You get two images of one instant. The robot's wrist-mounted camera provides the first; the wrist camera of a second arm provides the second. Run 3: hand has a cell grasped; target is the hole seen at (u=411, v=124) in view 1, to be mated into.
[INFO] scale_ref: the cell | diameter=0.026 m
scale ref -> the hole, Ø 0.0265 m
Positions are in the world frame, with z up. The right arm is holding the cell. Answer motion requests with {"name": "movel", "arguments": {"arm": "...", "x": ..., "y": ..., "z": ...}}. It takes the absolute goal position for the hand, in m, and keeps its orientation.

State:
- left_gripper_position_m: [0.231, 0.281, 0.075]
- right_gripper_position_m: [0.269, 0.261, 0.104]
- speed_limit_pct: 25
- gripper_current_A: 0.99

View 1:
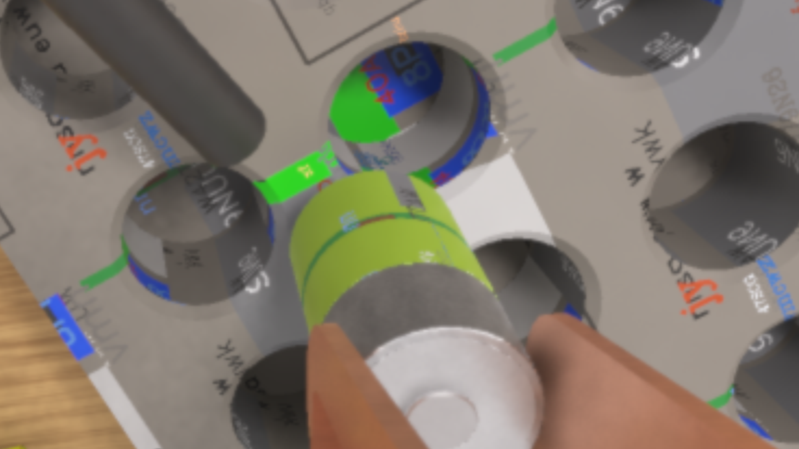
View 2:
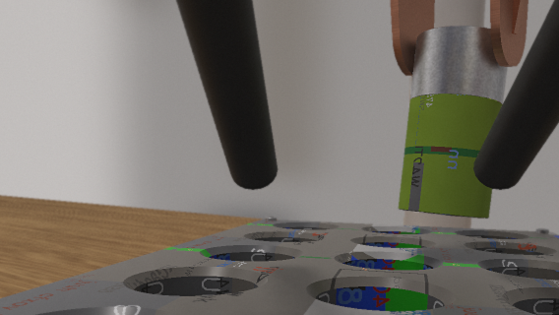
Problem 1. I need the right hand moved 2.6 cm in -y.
{"name": "movel", "arguments": {"arm": "right", "x": 0.269, "y": 0.235, "z": 0.104}}
